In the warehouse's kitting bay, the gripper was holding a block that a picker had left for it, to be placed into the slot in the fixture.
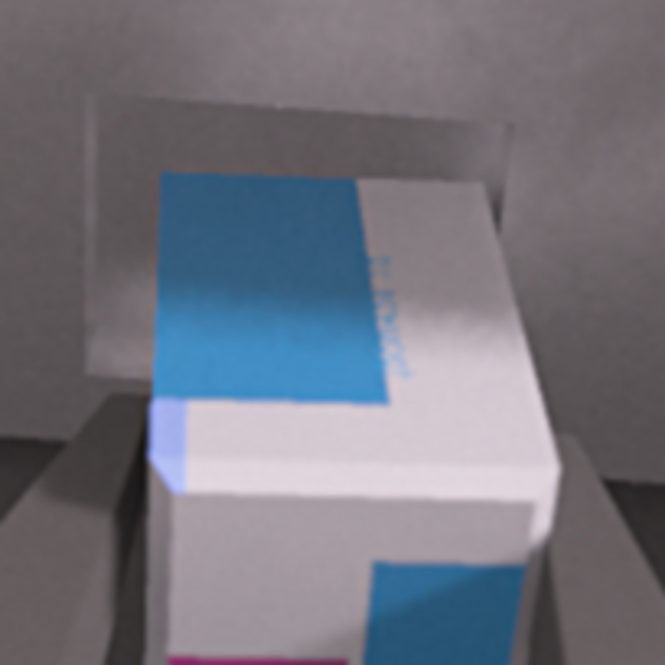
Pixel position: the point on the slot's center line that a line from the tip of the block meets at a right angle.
(287, 277)
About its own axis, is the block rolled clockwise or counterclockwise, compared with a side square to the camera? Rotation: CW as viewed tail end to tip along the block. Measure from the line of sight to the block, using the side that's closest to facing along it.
Clockwise
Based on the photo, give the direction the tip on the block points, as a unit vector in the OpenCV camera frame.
[-0.04, -0.56, 0.83]
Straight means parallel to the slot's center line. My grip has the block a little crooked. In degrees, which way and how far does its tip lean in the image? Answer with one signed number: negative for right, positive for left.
4°
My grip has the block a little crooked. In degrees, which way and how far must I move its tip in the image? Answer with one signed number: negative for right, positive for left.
-4°
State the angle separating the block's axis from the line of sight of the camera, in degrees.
30°
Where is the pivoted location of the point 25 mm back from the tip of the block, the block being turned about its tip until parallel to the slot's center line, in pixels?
(296, 575)
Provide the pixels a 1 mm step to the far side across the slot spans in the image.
15.7
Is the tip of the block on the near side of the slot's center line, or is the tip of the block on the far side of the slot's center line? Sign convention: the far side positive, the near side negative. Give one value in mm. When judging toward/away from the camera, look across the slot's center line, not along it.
-0.6
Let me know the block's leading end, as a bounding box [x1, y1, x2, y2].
[173, 180, 460, 354]
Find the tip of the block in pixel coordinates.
(313, 270)
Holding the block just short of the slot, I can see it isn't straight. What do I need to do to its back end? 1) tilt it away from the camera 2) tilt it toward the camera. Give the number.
1
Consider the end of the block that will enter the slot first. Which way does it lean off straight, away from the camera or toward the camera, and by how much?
Away from the camera, 2°
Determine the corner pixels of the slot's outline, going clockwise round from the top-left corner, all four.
(84, 92), (515, 124), (475, 402), (85, 374)
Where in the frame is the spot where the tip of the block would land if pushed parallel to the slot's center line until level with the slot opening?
(315, 247)
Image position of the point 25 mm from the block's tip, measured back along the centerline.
(343, 559)
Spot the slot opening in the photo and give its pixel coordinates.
(289, 255)
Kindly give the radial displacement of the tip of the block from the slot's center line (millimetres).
1.5 mm
